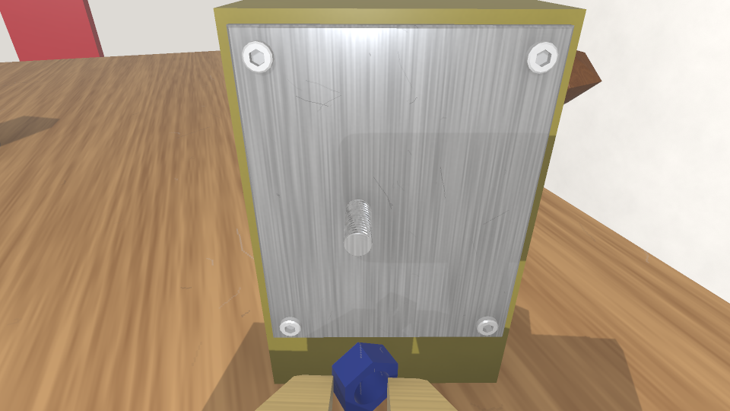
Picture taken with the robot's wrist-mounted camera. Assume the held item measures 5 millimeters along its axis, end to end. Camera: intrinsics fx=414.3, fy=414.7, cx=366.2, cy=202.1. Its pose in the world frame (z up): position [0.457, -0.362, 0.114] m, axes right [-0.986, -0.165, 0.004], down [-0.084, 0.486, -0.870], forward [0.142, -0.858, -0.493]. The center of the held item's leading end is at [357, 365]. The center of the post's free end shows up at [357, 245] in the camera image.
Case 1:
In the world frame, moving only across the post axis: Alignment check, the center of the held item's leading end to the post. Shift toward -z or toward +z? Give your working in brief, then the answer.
Move to the right ≈ -0.2 mm, along [-0.98, -0.17, -0.02]
Move further from the camera ≈ -9.9 mm, along [0.02, 0.00, -1.00]
z: -0.2 × -0.02 + -9.9 × -1.0 = 9.9 mm
Answer: +z
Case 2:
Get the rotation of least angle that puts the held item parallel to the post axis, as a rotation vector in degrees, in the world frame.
[-4, -1, -29]
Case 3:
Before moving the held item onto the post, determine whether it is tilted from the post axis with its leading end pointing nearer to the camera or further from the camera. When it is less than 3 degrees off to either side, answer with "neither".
further
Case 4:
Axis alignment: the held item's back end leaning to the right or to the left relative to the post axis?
right
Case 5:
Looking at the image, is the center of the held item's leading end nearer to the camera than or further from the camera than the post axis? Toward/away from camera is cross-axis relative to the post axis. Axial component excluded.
further
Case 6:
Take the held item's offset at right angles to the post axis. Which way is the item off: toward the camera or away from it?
Away from the camera, 9.9 mm.
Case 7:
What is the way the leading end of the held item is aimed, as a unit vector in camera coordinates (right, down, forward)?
[-0.49, -0.38, 0.79]
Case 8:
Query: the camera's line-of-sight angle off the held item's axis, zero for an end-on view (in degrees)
53
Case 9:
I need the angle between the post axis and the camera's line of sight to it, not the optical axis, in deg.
35
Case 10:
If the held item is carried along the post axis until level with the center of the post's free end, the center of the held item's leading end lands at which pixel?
[358, 283]
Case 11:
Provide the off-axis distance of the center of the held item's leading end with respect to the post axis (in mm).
9.9
